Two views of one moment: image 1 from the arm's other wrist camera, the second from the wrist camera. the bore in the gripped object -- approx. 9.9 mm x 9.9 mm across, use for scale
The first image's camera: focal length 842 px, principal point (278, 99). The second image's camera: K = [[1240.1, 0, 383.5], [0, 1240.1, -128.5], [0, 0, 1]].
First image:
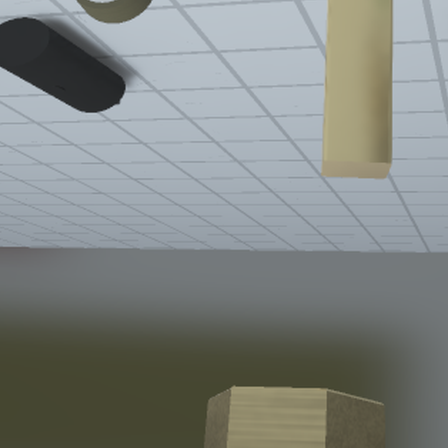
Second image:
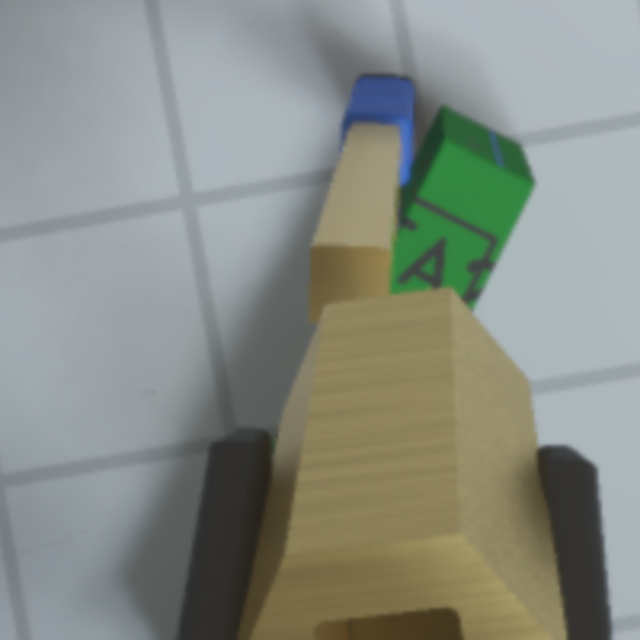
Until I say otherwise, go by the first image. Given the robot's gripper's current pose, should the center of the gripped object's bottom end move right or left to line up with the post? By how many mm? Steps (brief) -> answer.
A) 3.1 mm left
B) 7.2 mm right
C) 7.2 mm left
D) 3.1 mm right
Leading end at (294, 400), post at (355, 170)
Gap along the axis ≈ 31.2 mm
Pushed straight on, it lands at (304, 168)
Its miss has a component of 51.1 px left
Scale that way ≈ 7.05 px/mm
Offset = 51.1 / 7.05 = 7.2 mm
Answer: B
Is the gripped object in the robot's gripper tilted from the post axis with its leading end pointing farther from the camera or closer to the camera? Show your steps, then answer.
If it were straight, the gripped object would be seen about 91° from end-on
It's seen about 82° from end-on
Its back end leans 91 - 82 = 9° closer to the camera, so its leading end points farther from the camera
Answer: Farther
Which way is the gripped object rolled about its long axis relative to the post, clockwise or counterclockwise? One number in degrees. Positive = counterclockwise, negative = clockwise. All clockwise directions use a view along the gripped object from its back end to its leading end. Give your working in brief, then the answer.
Across its leading end, its midline runs from (213, 398) to (379, 402)
Matched to the post, that would run from (210, 395) to (379, 405)
So it's rolled about 11° counterclockwise
Answer: 11
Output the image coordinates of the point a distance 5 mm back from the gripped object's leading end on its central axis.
(292, 441)
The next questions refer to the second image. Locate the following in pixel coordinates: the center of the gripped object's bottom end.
(405, 393)
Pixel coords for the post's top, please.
(349, 285)
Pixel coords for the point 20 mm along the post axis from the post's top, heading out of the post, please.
(337, 347)
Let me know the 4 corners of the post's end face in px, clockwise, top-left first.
(311, 243), (390, 247), (387, 327), (307, 323)
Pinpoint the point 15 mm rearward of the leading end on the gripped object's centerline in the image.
(402, 496)
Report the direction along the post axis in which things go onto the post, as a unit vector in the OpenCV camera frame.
[0.03, 0.01, 1.00]
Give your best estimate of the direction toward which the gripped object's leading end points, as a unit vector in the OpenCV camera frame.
[0.04, -0.15, 0.99]
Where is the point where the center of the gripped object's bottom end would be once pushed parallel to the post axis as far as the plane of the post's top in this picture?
(409, 287)
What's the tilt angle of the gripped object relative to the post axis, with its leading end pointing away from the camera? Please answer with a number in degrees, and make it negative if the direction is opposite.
-9
